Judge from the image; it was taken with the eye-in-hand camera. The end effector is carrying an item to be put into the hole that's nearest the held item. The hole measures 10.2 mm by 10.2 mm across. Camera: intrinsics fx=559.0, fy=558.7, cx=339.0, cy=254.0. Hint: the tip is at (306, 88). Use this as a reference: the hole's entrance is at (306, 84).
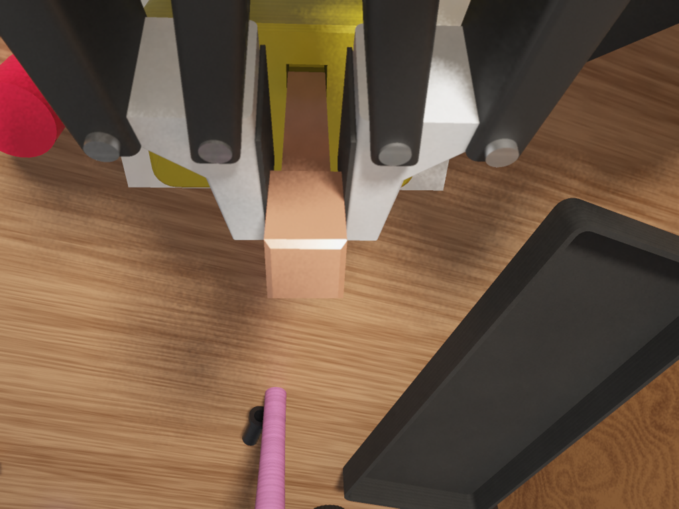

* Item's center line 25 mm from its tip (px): (306, 137)
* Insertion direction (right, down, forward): [-0.04, -0.65, 0.76]
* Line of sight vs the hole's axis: 24°
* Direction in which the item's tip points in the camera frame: [-0.04, -0.65, 0.76]
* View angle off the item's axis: 24°
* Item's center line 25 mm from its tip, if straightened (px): (306, 137)
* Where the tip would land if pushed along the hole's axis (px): (306, 86)

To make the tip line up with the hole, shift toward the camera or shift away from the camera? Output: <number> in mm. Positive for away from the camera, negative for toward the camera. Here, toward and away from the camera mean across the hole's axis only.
-0.5
